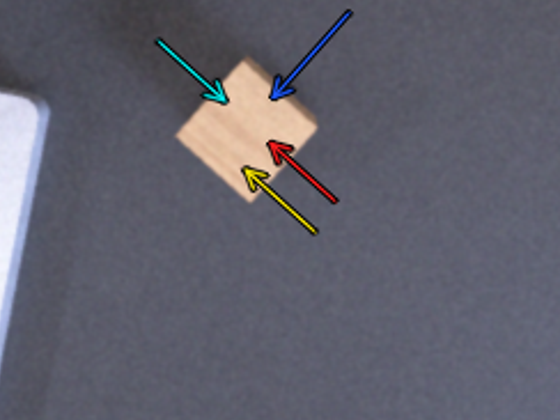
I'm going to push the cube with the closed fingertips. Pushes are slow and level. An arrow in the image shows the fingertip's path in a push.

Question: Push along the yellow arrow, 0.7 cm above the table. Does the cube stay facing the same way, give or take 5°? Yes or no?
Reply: No
